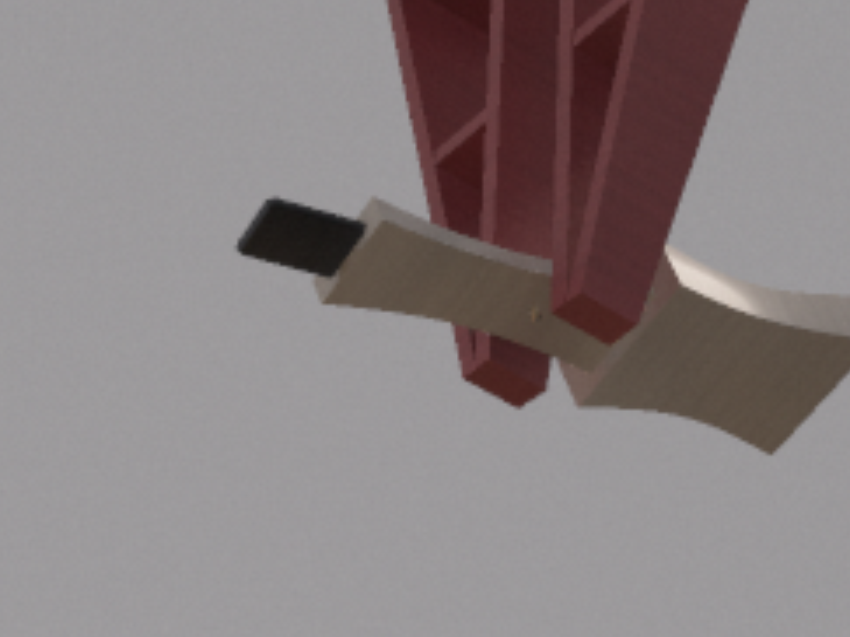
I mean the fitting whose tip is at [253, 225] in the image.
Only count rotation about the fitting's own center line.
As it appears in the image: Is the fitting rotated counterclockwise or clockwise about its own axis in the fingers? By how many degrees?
16.7° counterclockwise
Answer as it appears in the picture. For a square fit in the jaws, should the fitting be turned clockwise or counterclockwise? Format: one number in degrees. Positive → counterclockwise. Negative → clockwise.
-16.7
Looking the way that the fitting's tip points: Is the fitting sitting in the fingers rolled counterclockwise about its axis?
no
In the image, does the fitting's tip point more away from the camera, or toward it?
toward
